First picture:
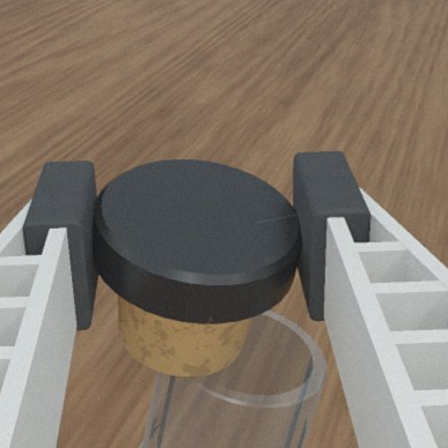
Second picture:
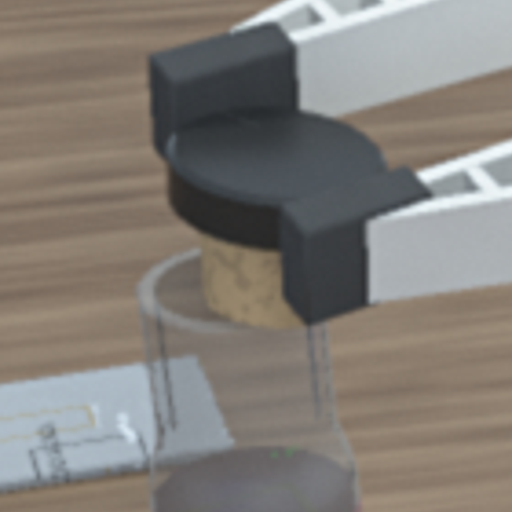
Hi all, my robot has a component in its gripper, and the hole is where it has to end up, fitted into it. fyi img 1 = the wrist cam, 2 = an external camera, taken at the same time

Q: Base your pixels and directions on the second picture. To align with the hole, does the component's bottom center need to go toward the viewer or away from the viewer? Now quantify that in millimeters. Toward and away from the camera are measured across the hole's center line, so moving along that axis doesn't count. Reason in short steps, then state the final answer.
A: The second picture: bottom at (274, 295), hole at (230, 285)
The first picture: bottom at (181, 330), hole at (246, 348)
Let g be the gap along the axis, d the offset away from the second picture's camera, and s the offset to the right in the second picture
s ≈ 6.2 mm
In the second picture it looks -1.9 mm out along the axis: 0.88 g + 0.47 d = -1.9
In the first picture it looks -10.7 mm across the axis (right is positive): 0.98 d - 0.21 s = -10.7
Solving: g = 3.0 mm, d = -9.6 mm
Final answer: 9.6 mm away

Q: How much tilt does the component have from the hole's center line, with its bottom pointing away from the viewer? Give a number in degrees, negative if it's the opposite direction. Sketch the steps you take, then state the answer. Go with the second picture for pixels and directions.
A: Bottom at (274, 295)
20 mm back along its center line: (277, 172)
If it were straight, that would be at (260, 172)
The difference has a component of 0.0 px toward the viewer
At about 3.16 px/mm, that's 0.0 / 3.16 = 0.0 mm
Its top leans asin(0.0 / 20) = 0° that way
Final answer: 0

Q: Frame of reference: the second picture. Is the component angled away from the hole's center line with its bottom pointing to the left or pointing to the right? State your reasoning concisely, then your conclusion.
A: Bottom at (274, 295)
20 mm back along its center line: (277, 172)
If it were straight, that would be at (260, 172)
The difference has a component of 16.7 px to the right
At about 7.09 px/mm, that's 16.7 / 7.09 = 2.4 mm
Its top leans asin(2.4 / 20) = 7° that way, so its bottom points to the left
Final answer: left
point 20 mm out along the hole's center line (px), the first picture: (272, 245)
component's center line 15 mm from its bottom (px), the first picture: (193, 256)
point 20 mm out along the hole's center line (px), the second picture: (215, 164)
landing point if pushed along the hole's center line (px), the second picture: (276, 313)
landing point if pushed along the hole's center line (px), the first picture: (178, 345)

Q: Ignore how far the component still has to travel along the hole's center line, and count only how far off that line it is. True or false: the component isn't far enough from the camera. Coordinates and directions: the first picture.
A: True

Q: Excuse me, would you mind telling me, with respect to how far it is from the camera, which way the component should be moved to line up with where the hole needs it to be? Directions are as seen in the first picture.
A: Farther from the camera
